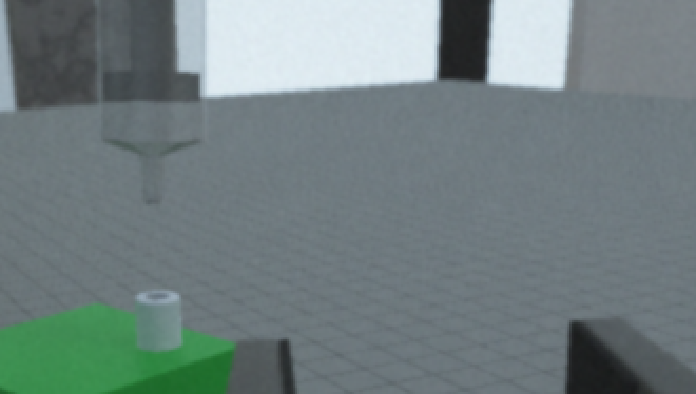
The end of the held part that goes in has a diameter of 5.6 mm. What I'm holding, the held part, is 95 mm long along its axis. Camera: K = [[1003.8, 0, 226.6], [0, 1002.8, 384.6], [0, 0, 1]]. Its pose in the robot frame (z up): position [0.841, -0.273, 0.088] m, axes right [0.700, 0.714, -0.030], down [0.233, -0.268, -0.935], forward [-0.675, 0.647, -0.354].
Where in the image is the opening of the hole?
[157, 296]
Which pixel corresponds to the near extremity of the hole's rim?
[157, 299]
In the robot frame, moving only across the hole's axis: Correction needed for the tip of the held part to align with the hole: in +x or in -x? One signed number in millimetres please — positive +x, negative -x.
4
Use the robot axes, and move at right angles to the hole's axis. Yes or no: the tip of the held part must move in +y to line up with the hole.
No
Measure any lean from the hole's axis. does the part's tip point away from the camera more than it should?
no
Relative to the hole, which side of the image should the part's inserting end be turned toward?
Right
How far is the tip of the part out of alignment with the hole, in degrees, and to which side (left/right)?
3 degrees, left
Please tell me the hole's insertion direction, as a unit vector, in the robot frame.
[0.00, 0.00, -1.00]
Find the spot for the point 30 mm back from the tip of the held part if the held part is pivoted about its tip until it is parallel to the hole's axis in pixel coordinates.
[145, 64]
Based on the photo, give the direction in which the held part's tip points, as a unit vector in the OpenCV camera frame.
[-0.01, 0.97, 0.26]
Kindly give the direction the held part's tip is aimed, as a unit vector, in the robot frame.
[0.04, -0.10, -0.99]
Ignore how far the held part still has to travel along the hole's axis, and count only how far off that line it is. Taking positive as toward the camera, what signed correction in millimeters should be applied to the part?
+5 mm
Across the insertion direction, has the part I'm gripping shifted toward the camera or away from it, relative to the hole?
It has shifted away from the camera.
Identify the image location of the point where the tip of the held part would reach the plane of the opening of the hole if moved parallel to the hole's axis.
[158, 290]
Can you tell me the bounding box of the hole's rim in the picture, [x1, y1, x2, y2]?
[144, 292, 169, 299]
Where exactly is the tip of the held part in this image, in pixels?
[153, 202]
